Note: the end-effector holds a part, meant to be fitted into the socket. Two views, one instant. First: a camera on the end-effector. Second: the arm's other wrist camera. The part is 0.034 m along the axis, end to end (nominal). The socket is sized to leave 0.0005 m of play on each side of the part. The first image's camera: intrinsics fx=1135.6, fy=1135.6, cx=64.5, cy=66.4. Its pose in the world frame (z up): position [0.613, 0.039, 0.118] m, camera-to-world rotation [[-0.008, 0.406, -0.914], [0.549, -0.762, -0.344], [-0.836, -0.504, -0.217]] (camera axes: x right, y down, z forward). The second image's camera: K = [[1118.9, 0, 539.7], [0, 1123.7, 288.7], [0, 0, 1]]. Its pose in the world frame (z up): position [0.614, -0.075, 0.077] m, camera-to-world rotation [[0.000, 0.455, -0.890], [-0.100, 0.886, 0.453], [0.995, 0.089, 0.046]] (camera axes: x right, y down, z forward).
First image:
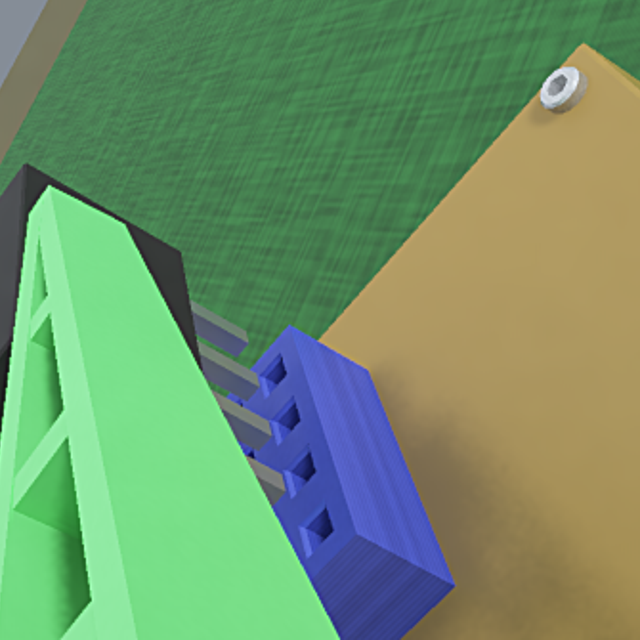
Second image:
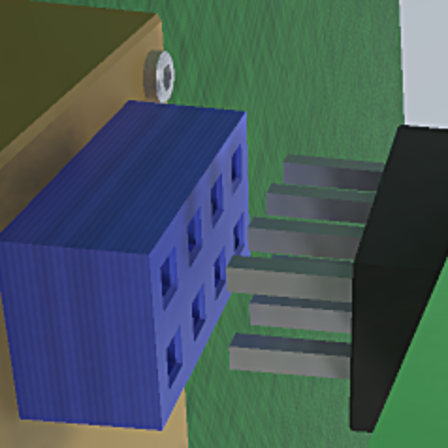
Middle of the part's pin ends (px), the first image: (235, 435)
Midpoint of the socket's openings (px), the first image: (270, 469)
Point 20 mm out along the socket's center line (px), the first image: (120, 389)
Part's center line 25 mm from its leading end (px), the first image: (47, 333)
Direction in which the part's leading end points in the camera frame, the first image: [0.84, 0.50, 0.22]
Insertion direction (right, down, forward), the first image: [0.84, 0.50, 0.22]
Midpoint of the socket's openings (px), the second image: (208, 255)
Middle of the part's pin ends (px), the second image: (261, 252)
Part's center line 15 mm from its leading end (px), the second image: (412, 266)
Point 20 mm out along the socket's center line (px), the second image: (414, 274)
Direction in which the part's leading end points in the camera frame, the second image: [-0.99, -0.09, -0.05]
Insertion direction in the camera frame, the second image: [-0.99, -0.09, -0.05]
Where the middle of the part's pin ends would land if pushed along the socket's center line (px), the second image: (214, 248)
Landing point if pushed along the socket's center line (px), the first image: (268, 452)
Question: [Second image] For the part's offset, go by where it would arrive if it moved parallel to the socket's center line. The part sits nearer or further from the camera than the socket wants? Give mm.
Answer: Further, 2 mm.
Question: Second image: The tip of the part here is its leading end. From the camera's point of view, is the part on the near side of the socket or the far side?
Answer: The far side.
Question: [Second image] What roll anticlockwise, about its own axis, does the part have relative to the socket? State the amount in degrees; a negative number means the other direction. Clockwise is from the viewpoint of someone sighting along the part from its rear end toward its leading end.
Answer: 0
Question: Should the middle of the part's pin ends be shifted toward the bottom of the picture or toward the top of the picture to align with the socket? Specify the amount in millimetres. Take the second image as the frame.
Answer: Down, 1 mm
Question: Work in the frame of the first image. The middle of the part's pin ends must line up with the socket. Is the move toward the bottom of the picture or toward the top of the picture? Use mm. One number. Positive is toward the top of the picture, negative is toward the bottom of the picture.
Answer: -1
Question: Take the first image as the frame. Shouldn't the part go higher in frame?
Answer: No
